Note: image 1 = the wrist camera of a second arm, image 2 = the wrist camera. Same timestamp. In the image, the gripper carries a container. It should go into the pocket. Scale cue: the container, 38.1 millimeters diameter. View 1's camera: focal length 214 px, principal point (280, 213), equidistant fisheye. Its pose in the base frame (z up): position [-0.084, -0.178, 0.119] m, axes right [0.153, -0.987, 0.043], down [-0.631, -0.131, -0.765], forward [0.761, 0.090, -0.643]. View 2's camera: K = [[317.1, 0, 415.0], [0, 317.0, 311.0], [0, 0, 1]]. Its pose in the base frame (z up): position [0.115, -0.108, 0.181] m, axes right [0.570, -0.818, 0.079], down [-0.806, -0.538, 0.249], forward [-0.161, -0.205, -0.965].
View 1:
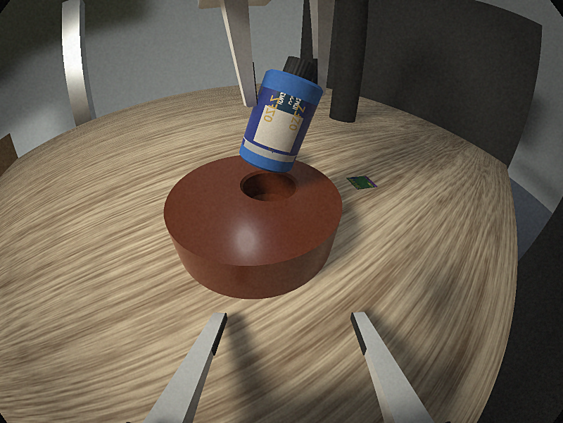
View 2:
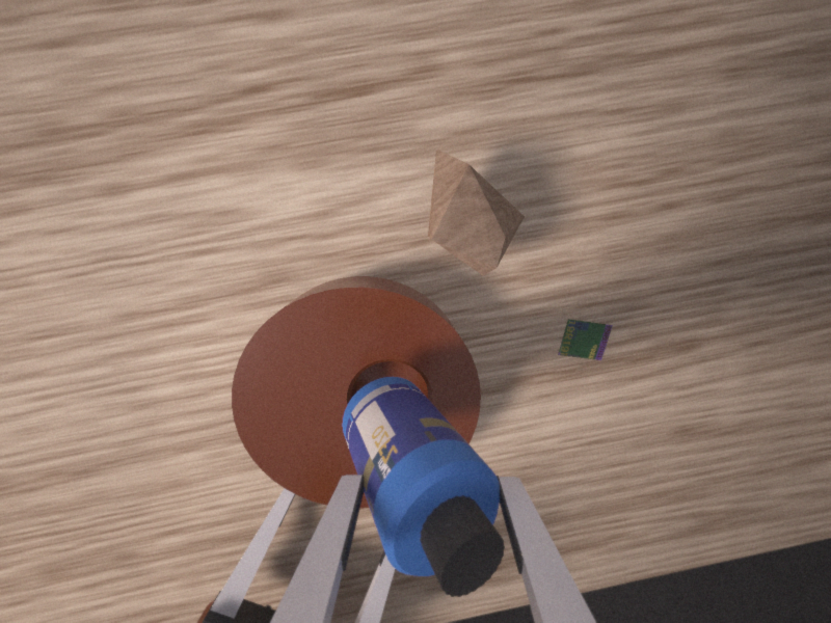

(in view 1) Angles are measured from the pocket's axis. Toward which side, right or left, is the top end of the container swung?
right

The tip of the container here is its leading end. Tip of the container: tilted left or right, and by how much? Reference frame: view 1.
Left by 18°

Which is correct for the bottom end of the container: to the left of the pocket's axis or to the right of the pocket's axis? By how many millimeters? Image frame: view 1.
left, 3 mm

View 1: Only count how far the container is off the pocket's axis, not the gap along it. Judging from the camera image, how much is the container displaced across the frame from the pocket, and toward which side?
3 mm toward the left

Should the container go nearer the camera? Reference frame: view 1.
Yes

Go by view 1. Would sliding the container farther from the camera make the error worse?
Yes

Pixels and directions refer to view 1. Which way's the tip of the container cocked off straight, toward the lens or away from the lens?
Toward

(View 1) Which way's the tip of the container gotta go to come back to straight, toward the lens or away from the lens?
Away
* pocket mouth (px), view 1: (269, 183)
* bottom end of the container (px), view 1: (264, 161)
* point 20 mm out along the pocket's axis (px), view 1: (270, 158)
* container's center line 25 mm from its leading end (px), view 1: (277, 127)
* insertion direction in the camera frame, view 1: [-0.04, 0.76, 0.64]
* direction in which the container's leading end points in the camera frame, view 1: [-0.34, 0.80, 0.50]
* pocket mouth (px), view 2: (389, 398)
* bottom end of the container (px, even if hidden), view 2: (383, 413)
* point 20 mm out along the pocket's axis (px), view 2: (390, 422)
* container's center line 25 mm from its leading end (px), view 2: (404, 448)
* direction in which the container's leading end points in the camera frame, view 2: [-0.40, -0.24, 0.88]
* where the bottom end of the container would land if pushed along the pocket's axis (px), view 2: (384, 394)
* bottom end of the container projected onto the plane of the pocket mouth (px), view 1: (264, 182)

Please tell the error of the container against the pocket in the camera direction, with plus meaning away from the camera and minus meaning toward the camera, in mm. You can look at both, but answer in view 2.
-2 mm

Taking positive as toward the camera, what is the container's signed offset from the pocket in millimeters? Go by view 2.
+2 mm
